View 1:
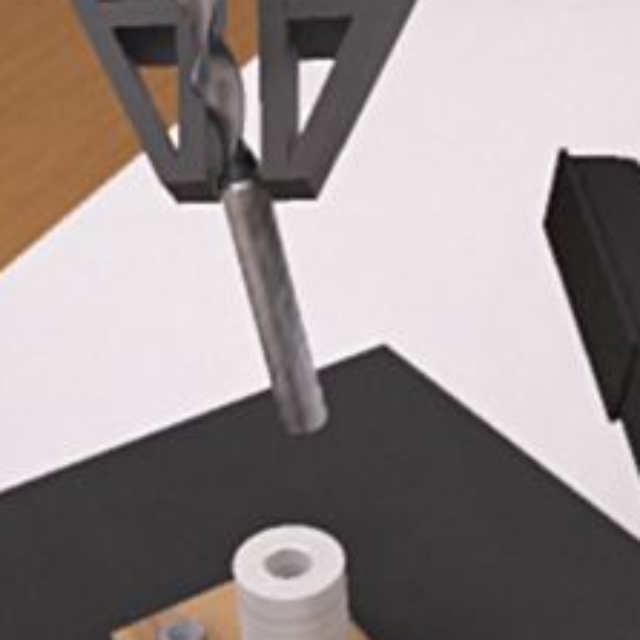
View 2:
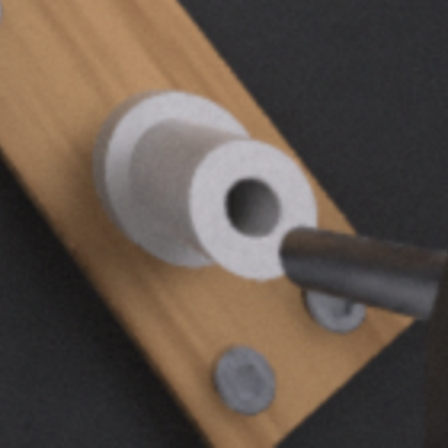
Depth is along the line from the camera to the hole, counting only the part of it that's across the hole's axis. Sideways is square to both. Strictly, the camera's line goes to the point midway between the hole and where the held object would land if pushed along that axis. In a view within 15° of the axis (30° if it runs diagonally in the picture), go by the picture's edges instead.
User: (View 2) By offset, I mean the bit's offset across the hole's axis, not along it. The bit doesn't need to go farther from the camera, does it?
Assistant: Yes, it does.
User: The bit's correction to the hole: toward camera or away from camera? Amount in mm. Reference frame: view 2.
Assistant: Away from camera, 1.9 mm.
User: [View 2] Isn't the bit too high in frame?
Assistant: No
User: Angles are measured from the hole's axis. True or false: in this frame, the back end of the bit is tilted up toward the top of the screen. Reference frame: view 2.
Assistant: True
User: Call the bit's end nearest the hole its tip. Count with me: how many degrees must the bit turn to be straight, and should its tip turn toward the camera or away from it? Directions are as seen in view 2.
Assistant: 4.7 degrees, away from the camera.
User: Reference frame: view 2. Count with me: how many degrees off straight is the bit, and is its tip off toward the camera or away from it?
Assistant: 4.7 degrees, toward the camera.
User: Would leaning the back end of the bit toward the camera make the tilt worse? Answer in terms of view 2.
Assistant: No
